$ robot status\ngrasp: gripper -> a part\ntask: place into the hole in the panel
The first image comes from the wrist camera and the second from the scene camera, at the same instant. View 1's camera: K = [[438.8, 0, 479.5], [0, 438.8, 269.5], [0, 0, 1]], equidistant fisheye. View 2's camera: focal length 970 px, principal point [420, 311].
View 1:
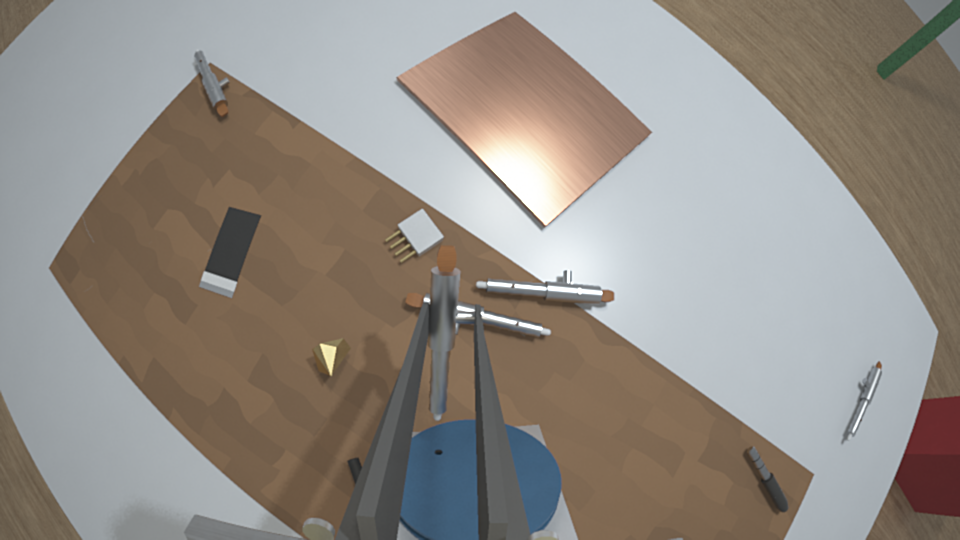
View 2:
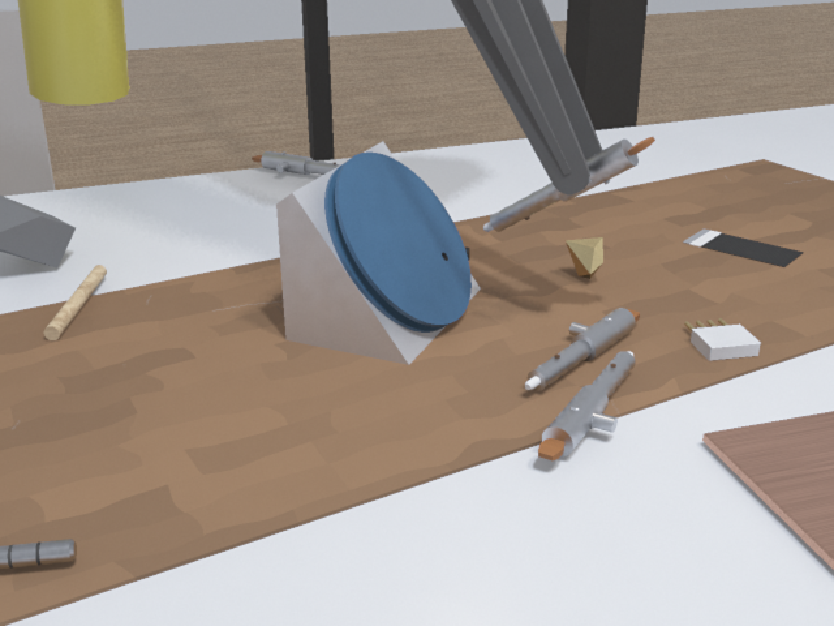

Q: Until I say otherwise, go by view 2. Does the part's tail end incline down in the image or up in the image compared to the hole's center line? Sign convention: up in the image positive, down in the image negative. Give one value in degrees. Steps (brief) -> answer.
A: Tip at [485, 229]
50 mm back along its center line: [581, 177]
If it were straight, that would be at [581, 171]
The difference has a component of 5.6 px down in the image
At about 2.53 px/mm, that's 5.6 / 2.53 = 2.2 mm
Its tail end leans asin(2.2 / 50) = 3° that way, so its tip points up in the image
Answer: -3
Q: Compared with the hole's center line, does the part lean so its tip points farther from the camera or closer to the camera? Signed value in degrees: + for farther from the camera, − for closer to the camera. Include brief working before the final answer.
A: Tip at [485, 229]
50 mm back along its center line: [581, 177]
If it were straight, that would be at [581, 171]
The difference has a component of 2.9 px closer to the camera
At about 0.92 px/mm, that's 2.9 / 0.92 = 3.2 mm
Its tail end leans asin(3.2 / 50) = 4° that way, so its tip points farther from the camera
Answer: 4
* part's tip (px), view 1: [437, 418]
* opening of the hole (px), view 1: [438, 452]
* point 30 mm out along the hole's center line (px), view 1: [436, 407]
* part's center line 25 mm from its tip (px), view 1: [439, 374]
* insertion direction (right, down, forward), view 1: [-0.03, 0.93, 0.38]
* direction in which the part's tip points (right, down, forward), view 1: [-0.09, 0.94, 0.33]
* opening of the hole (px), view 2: [445, 256]
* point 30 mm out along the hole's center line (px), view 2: [497, 225]
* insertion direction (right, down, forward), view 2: [-0.73, 0.41, 0.55]
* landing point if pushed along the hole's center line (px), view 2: [443, 253]
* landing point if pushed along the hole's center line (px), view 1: [438, 454]
